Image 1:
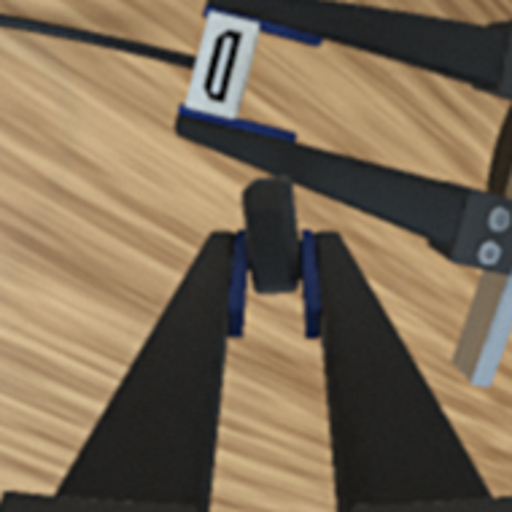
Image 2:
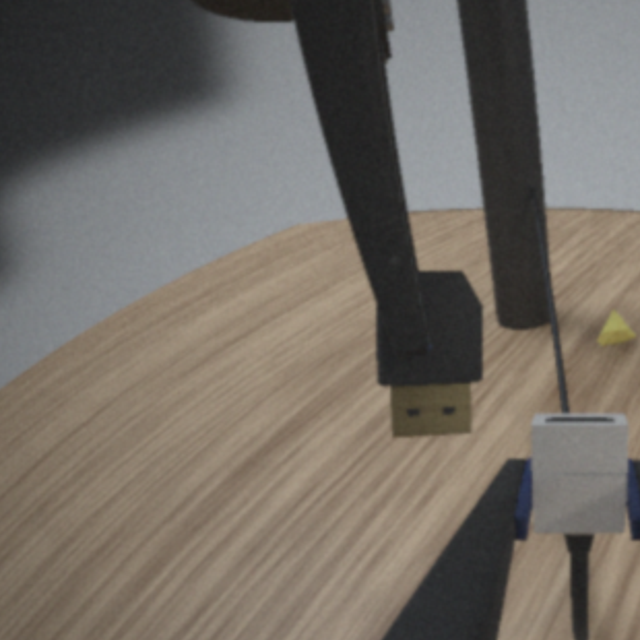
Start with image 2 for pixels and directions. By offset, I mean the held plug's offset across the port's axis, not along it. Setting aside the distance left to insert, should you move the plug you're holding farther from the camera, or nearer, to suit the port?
Farther

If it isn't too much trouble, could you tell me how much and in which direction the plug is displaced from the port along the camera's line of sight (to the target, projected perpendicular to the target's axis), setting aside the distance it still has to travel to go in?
15 mm toward the camera

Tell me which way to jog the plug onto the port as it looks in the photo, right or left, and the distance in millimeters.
Right, 28 millimeters

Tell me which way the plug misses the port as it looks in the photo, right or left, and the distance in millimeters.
Left, 28 millimeters

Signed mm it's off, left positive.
28 mm

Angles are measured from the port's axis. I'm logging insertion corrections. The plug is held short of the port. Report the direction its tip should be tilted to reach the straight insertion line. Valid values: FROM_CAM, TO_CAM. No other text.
FROM_CAM

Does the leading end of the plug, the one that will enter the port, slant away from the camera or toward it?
toward

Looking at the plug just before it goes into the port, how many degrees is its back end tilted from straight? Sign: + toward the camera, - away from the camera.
-4.4°
